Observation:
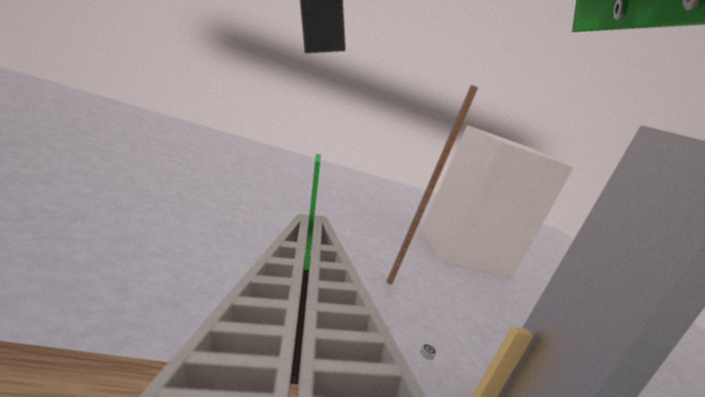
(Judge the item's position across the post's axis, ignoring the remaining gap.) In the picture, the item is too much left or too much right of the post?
Too much left

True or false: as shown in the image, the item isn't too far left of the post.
False

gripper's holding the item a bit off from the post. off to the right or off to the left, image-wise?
to the left

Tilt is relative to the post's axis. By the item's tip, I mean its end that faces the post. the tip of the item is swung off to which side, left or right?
right

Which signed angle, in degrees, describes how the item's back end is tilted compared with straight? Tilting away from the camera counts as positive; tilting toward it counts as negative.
+2°

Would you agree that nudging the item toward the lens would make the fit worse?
Yes

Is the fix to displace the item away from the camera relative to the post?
Yes
